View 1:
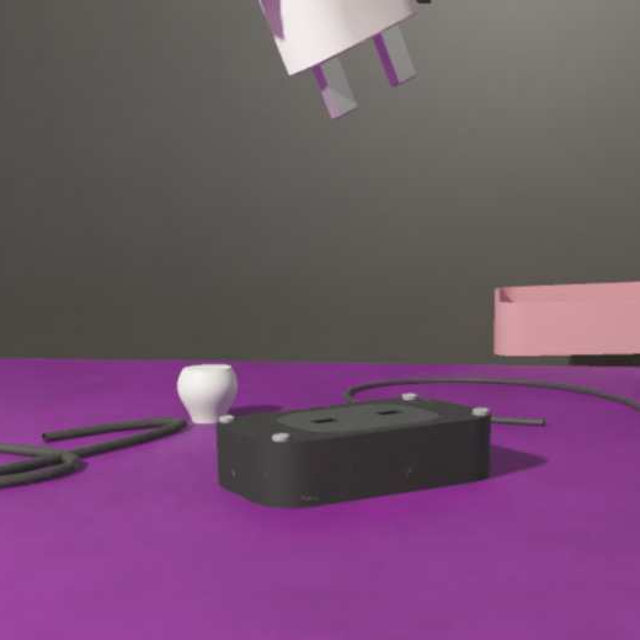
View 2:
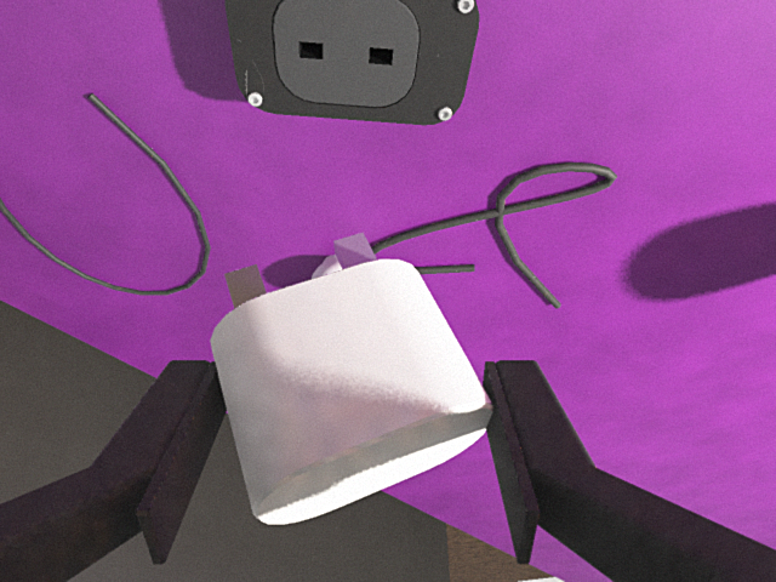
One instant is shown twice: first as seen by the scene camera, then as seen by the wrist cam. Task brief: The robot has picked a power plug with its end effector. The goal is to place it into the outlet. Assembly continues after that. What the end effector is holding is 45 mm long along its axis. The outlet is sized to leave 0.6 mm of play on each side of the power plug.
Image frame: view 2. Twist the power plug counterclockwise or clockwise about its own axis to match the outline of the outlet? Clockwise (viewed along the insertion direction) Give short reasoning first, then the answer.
Across its tip, its midline runs from (226, 278) to (362, 237)
Matched to the outlet, that would run from (224, 274) to (362, 241)
So it's rolled about 5° counterclockwise
Answer: Clockwise
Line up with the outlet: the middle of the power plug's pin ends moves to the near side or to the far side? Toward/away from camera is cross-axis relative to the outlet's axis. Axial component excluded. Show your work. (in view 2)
View 2: tip at (296, 257), outlet at (346, 53)
View 1: tip at (374, 98), outlet at (357, 416)
Let g be the gap along the axis, d the offset away from view 2's camera, and s the offset to the right in view 2
s ≈ -5.6 mm
In view 2 it looks 38.4 mm out along the axis: 0.44 g + 0.9 d + 0.03 s = 38.4
In view 1 it looks 89.0 mm out along the axis: 0.98 g + 0.16 d - 0.07 s = 89.0
Solving: g = 90.7 mm, d = -1.5 mm
Answer: Far side
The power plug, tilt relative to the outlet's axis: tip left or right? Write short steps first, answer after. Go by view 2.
Tip at (296, 257)
30 mm back along its center line: (347, 384)
If it were straight, that would be at (275, 391)
The difference has a component of 70.7 px right
At about 6.04 px/mm, that's 70.7 / 6.04 = 11.7 mm
Its tail end leans asin(11.7 / 30) = 23° that way, so its tip points left
Answer: Left
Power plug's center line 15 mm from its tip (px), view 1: (355, 46)
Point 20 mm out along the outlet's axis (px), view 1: (356, 349)
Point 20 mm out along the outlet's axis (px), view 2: (342, 86)
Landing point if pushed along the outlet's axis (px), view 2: (328, 44)
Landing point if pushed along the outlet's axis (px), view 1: (377, 415)
